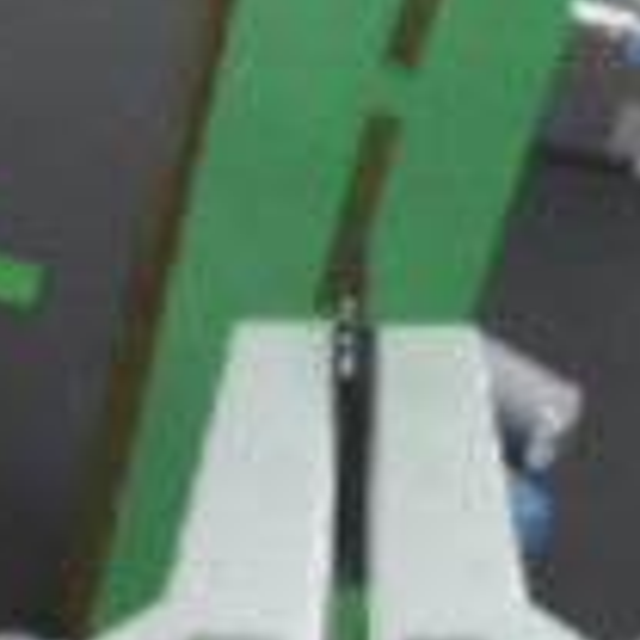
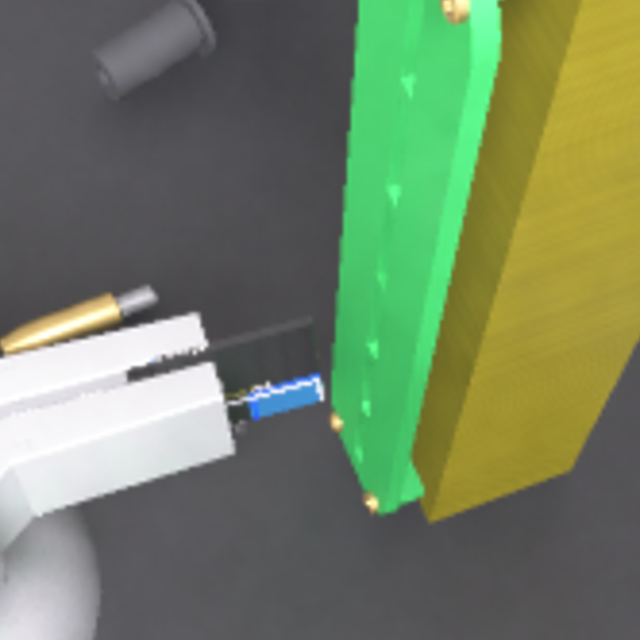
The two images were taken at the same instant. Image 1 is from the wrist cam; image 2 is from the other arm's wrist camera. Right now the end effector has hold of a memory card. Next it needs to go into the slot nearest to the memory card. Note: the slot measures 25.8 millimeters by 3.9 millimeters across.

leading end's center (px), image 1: (359, 315)
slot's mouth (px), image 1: (354, 221)
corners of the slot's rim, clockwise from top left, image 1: (368, 108), (403, 117), (341, 325), (308, 318)
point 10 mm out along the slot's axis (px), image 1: (362, 262)
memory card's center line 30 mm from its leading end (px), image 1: (354, 473)
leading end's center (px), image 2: (317, 359)
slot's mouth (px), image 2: (375, 324)
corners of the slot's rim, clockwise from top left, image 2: (375, 284), (383, 302), (375, 360), (368, 344)
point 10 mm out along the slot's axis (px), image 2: (328, 340)
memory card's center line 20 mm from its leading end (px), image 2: (220, 385)
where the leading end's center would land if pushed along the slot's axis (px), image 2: (375, 338)
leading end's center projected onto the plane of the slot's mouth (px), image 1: (350, 261)
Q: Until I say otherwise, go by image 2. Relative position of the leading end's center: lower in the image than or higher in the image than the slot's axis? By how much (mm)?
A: lower, 2.7 mm
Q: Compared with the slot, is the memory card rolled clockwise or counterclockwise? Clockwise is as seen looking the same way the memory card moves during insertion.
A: counterclockwise
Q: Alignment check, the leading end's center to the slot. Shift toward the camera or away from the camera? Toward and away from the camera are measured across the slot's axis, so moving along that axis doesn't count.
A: toward
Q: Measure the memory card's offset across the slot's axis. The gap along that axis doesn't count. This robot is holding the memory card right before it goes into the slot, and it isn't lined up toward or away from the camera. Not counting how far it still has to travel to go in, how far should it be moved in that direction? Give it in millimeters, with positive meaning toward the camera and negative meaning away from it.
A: +4.1 mm
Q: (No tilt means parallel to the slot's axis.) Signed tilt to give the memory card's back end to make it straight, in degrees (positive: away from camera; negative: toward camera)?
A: -4°
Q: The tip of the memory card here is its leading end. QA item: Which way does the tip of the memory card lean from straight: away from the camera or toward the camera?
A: The tip leans 4° toward the camera.
